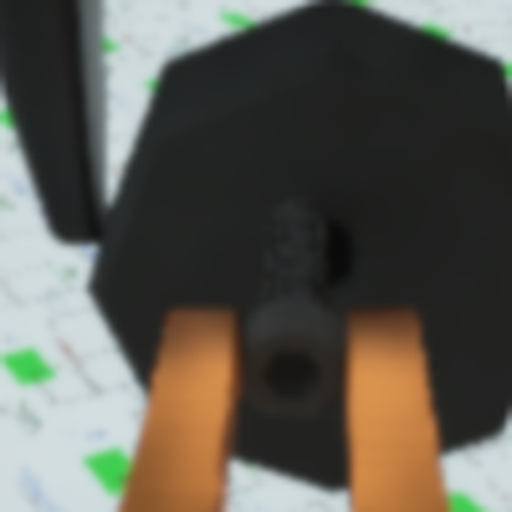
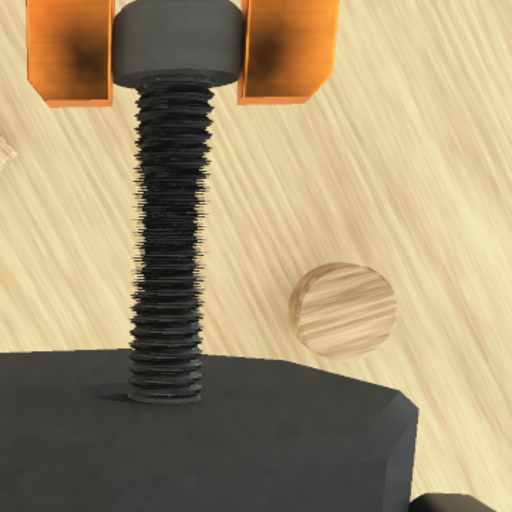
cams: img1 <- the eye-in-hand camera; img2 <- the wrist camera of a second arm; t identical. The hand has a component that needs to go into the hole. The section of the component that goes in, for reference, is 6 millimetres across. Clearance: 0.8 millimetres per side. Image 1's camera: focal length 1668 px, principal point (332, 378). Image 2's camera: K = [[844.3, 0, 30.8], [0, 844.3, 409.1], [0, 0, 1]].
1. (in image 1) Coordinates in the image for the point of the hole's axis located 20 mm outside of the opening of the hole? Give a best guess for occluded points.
(318, 357)
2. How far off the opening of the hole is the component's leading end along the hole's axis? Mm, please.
0.1 mm
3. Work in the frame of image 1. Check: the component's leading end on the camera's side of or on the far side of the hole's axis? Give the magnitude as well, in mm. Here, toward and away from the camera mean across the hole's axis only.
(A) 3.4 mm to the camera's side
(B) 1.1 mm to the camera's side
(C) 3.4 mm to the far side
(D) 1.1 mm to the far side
A
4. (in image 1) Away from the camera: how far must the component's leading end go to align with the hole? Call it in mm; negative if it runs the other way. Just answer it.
3.4
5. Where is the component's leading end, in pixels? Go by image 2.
(163, 398)
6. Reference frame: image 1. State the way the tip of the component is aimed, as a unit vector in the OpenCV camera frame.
[0.00, -0.50, 0.86]
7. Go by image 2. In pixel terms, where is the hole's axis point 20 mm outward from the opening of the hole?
(144, 145)
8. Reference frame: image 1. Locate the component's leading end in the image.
(298, 228)
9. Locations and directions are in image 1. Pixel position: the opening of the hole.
(320, 259)
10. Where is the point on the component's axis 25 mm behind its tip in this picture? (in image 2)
(175, 68)
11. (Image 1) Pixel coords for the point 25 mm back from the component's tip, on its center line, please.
(293, 351)
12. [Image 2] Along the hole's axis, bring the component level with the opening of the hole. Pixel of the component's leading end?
(163, 400)
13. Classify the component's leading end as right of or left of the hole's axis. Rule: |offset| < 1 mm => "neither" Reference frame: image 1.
left
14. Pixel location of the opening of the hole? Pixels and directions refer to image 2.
(137, 391)
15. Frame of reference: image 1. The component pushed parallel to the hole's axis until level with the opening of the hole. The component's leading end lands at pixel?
(298, 227)
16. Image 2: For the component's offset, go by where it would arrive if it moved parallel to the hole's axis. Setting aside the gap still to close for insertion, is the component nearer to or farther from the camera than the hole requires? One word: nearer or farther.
nearer
